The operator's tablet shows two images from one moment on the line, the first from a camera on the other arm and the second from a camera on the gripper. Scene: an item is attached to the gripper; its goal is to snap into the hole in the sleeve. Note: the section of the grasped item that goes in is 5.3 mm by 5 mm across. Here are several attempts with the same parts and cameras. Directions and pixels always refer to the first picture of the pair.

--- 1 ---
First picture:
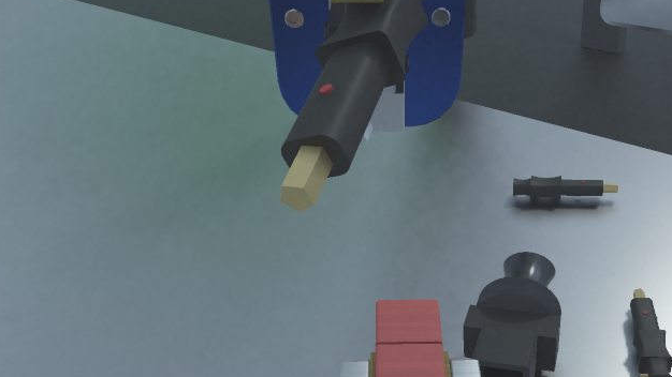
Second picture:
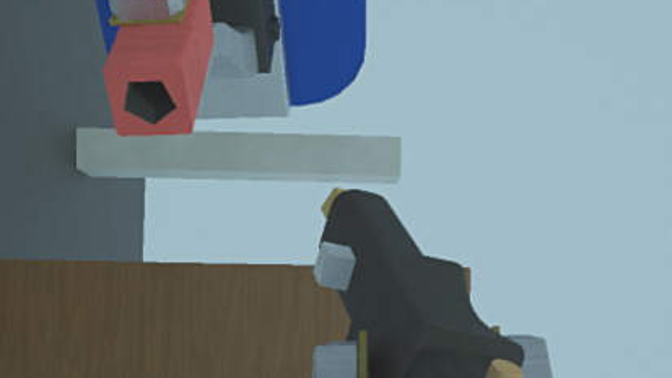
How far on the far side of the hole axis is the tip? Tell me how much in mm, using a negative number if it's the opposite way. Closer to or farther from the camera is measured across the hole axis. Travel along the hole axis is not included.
-20.6
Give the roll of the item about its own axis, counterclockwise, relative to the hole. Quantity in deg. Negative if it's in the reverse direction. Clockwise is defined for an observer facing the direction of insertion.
-22
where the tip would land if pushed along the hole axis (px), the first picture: [295, 202]
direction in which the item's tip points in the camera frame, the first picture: [-0.24, 0.75, -0.61]
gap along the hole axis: 1.0 mm

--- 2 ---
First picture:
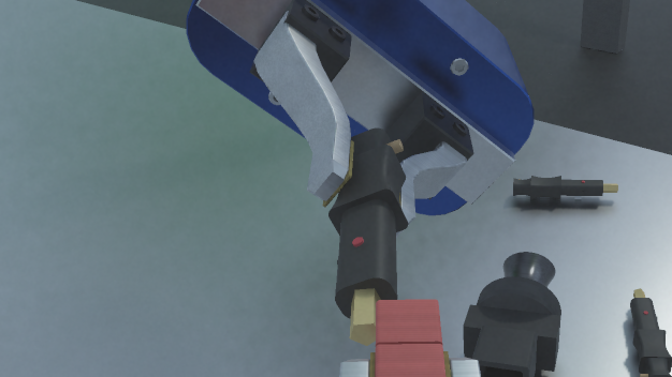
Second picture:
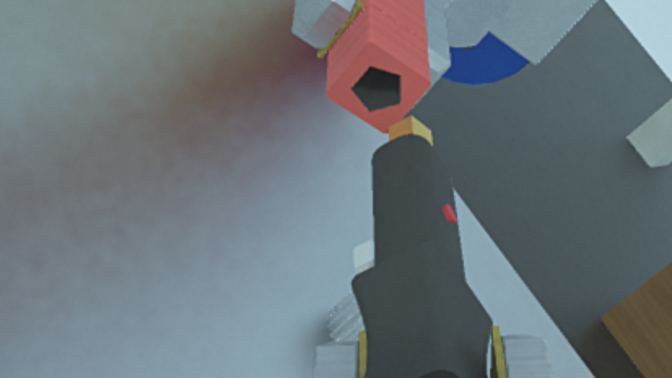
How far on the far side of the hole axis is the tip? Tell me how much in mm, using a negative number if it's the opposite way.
2.7
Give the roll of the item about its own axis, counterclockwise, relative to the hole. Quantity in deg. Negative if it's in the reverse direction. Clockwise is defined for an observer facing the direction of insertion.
-23
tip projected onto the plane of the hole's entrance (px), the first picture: [365, 335]
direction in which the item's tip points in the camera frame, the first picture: [0.02, 0.63, -0.78]
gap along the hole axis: 0.4 mm
